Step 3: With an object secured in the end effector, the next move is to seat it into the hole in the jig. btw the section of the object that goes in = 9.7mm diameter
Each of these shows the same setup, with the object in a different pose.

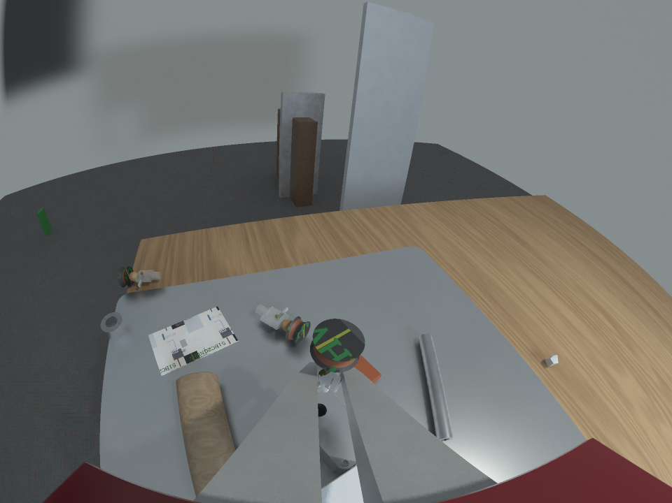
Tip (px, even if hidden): (322, 386)

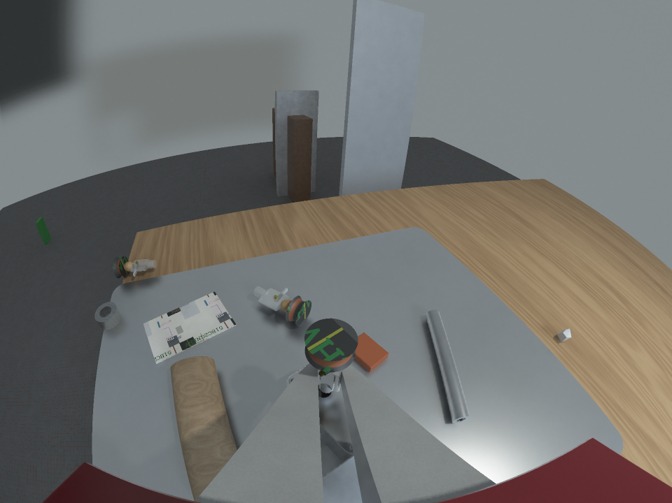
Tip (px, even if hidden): (326, 386)

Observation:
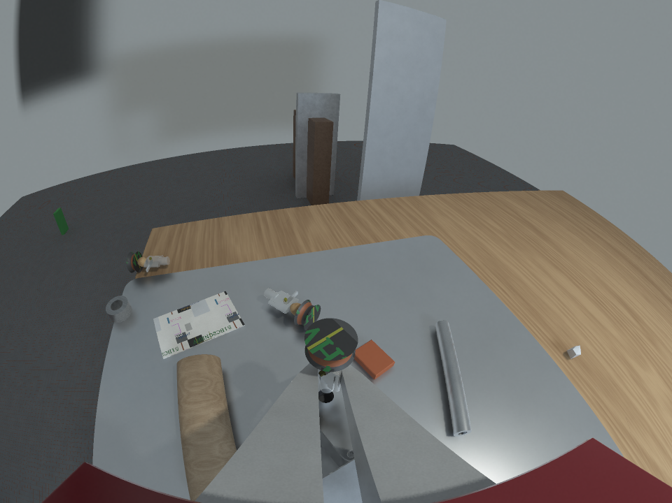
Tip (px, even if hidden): (326, 387)

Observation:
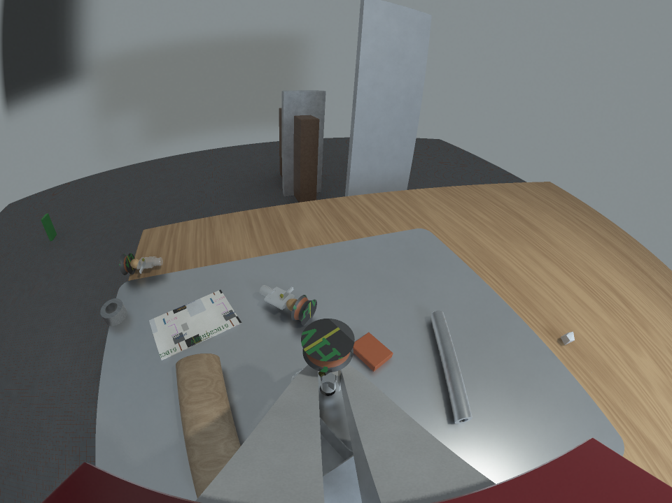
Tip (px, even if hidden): (328, 386)

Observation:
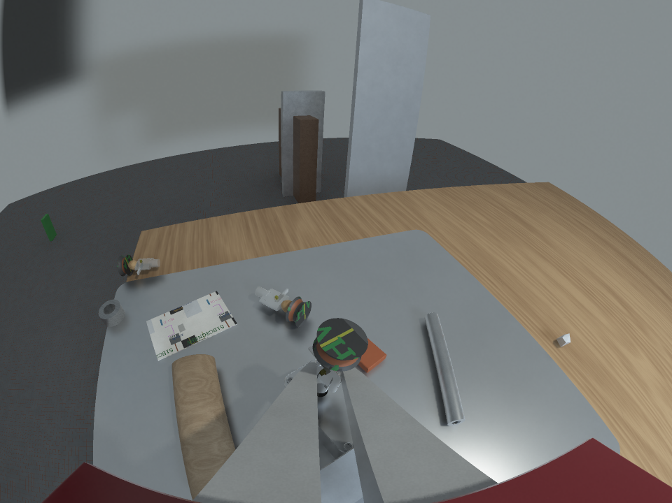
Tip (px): (320, 387)

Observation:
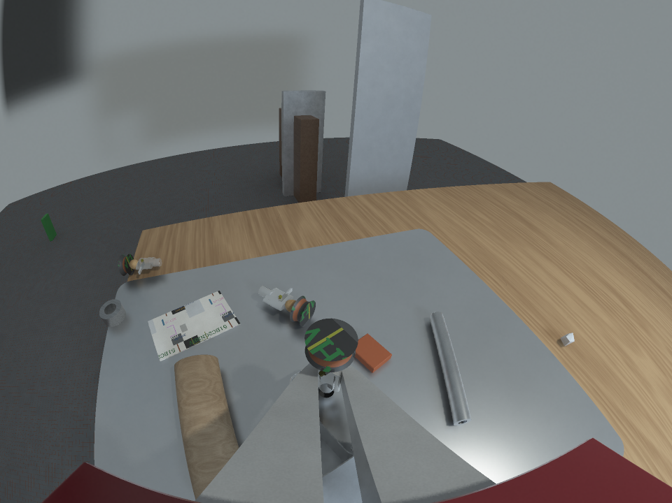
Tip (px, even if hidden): (326, 386)

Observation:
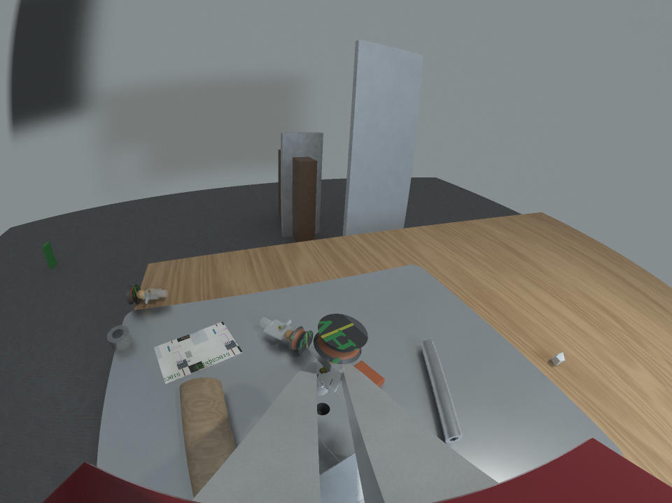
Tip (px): (320, 389)

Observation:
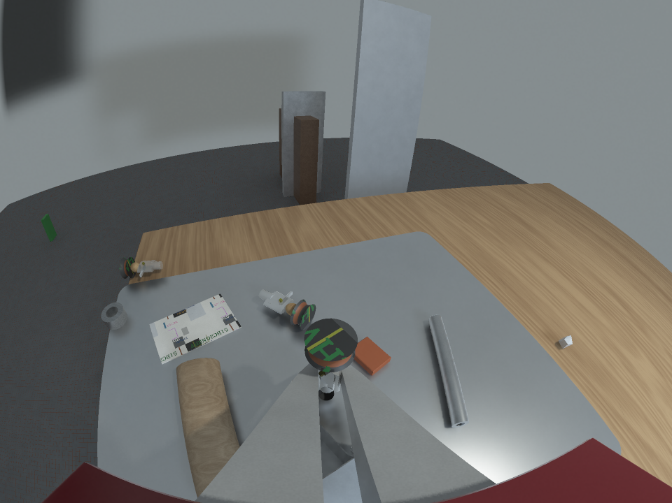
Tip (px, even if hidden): (326, 386)
